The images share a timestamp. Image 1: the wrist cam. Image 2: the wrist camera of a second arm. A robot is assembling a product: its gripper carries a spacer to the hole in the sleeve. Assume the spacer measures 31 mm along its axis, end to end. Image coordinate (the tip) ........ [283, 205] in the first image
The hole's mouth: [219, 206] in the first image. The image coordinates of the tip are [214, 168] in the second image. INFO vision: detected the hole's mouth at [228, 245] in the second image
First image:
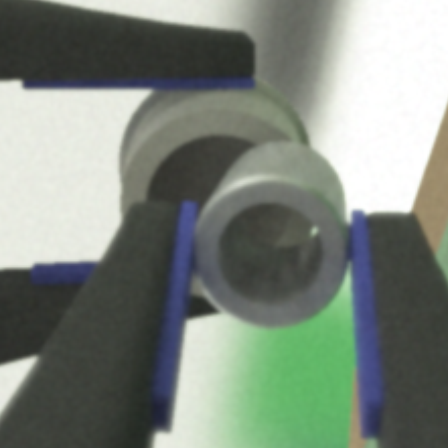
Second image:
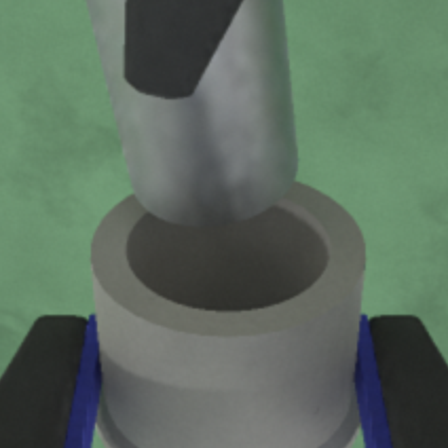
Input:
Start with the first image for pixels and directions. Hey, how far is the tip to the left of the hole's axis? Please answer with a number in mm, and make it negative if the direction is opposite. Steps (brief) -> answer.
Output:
Tip at [283, 205], hole at [219, 206]
Gap along the axis ≈ 3.7 mm
Pushed straight in, it lands at [281, 197]
Its miss has a component of 62.4 px right
Scale that way ≈ 6.89 px/mm
Offset = 62.4 / 6.89 = 9.1 mm
Answer: -9.1
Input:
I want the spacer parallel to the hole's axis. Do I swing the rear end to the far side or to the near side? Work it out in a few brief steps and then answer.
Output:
Tip at [283, 205]
30 mm back along its center line: [270, 253]
If it were straight, that would be at [303, 284]
The difference has a component of 34.5 px to the near side
At about 8.05 px/mm, that's 34.5 / 8.05 = 4.3 mm
Its rear end leans asin(4.3 / 30) = 8° that way, so its tip points to the far side
Answer: Far side
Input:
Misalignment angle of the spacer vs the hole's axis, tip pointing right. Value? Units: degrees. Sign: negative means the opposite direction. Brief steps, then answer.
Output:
Tip at [283, 205]
30 mm back along its center line: [270, 253]
If it were straight, that would be at [303, 284]
The difference has a component of 28.1 px left
At about 8.66 px/mm, that's 28.1 / 8.66 = 3.2 mm
Its rear end leans asin(3.2 / 30) = 6° that way, so its tip points right
Answer: 6
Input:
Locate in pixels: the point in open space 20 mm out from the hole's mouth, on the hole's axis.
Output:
[223, 254]
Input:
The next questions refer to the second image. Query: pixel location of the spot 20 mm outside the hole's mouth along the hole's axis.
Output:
[228, 71]
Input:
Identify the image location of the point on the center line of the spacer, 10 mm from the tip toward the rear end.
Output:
[201, 92]
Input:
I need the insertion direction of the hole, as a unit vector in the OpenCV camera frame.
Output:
[0.00, 0.75, 0.67]
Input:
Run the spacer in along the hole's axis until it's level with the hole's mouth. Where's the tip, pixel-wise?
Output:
[214, 197]
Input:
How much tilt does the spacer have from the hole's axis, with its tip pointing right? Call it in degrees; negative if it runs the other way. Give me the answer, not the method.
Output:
7
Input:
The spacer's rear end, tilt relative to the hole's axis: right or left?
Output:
Left
